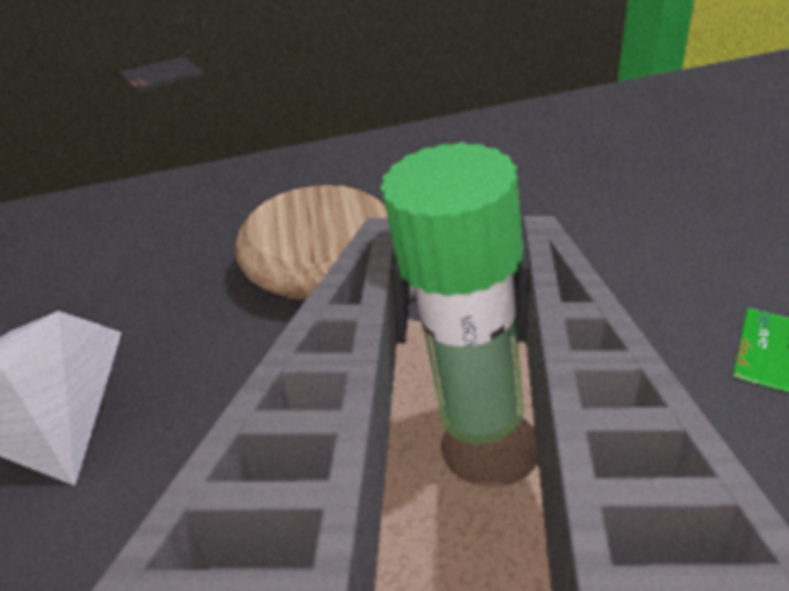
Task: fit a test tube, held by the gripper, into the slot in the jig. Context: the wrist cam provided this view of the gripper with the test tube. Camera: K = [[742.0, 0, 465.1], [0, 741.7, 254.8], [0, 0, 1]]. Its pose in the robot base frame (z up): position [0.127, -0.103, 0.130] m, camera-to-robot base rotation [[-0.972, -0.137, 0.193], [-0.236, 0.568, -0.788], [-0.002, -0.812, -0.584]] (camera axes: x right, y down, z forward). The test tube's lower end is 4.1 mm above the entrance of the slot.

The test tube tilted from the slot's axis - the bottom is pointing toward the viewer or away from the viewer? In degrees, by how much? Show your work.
Bottom at [482, 412]
50 mm back along its center line: [451, 196]
If it were straight, that would be at [486, 189]
The difference has a component of 5.6 px toward the viewer
At about 3.37 px/mm, that's 5.6 / 3.37 = 1.7 mm
Its tail end leans asin(1.7 / 50) = 2° that way, so its bottom points away from the viewer
So: Away, 2 degrees
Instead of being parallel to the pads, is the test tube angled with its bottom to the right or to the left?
Right
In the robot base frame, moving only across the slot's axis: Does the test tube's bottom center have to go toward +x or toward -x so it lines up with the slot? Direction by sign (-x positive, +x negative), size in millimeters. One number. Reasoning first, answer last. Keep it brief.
Move to the right ≈ 1.8 mm, along [-0.98, -0.20, 0.00]
Move away from the viewer ≈ -4.4 mm, along [0.20, -0.98, 0.00]
x: 1.8 × -0.98 + -4.4 × 0.2 = -2.6 mm
So: 2.6
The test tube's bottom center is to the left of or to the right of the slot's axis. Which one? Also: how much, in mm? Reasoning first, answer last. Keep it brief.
Bottom at [482, 412], slot at [491, 445]
Gap along the axis ≈ 4.1 mm
Pushed straight in, it lands at [482, 427]
Its miss has a component of 9.5 px to the left
Scale that way ≈ 5.15 px/mm
Offset = 9.5 / 5.15 = 1.8 mm
So: Left, 1.8 mm
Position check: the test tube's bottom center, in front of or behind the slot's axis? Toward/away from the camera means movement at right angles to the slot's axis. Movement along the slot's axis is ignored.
Behind
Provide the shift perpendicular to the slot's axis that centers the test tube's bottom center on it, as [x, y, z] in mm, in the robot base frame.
[-2.7, 4.0, 0.0]
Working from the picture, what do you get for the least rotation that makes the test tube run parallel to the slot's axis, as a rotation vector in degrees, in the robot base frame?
[3, -6, 0]
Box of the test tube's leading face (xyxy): [445, 384, 520, 443]
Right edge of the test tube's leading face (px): [520, 411]
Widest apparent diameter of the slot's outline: 100 px
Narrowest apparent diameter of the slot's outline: 79 px
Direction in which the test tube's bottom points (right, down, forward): [0.11, 0.79, 0.60]
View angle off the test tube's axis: 41 degrees
